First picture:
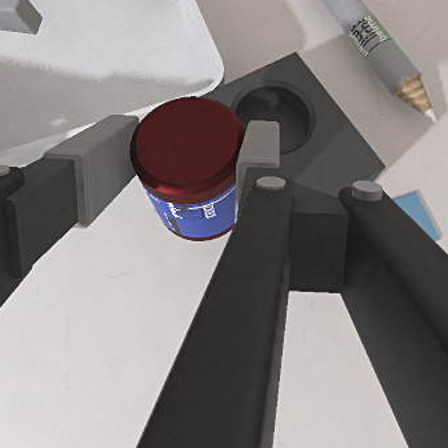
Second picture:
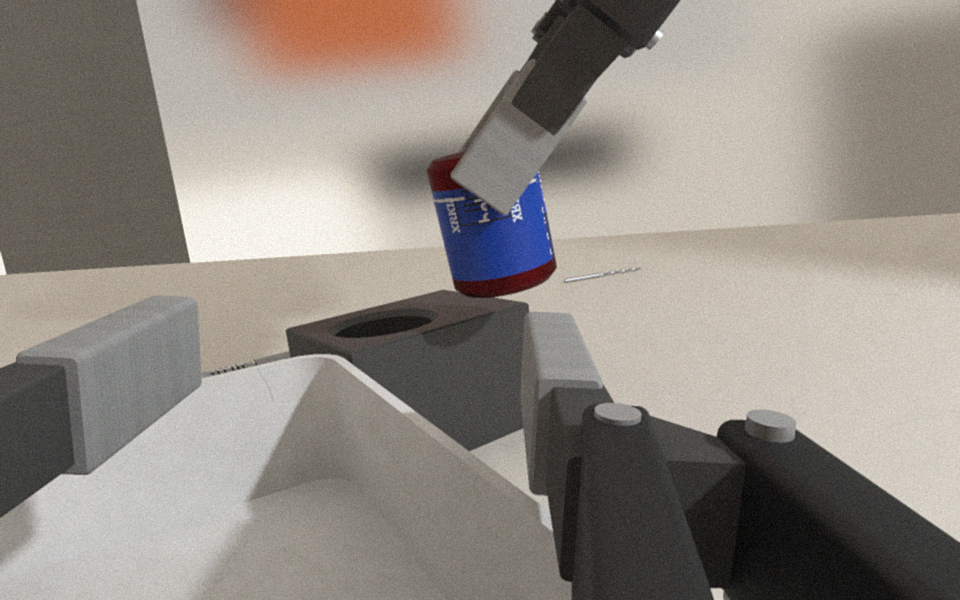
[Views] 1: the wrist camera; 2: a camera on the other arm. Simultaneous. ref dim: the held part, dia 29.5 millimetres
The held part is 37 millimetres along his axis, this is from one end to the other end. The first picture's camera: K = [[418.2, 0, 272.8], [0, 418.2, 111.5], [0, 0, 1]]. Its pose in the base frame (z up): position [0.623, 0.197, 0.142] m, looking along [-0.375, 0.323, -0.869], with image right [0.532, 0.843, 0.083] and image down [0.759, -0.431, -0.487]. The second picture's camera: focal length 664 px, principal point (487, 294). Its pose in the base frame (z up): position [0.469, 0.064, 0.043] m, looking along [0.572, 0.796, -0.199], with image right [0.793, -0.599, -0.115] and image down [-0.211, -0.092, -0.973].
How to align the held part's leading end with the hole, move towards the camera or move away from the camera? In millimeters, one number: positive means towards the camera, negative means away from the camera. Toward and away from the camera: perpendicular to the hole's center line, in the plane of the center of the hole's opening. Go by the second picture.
-23.8
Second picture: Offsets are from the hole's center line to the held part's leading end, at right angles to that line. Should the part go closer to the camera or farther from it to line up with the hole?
Farther
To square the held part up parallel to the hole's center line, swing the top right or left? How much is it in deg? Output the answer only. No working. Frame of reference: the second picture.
right, 6°
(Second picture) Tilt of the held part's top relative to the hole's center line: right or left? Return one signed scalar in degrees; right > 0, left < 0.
-6
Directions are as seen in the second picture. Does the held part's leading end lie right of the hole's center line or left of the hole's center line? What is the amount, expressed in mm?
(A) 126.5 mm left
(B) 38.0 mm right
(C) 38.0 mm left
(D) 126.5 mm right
B
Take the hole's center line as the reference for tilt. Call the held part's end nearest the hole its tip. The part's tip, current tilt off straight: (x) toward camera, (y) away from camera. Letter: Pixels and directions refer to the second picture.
y
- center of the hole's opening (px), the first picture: (272, 115)
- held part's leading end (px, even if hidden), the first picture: (204, 198)
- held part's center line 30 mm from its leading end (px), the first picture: (191, 152)
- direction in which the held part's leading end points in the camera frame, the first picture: [-0.02, 0.58, 0.82]
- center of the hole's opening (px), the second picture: (383, 322)
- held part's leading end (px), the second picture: (506, 282)
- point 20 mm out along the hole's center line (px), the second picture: (374, 260)
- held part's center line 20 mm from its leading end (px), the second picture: (491, 214)
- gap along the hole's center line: 11.9 mm
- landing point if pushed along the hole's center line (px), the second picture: (511, 323)
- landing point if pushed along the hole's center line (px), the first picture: (206, 208)
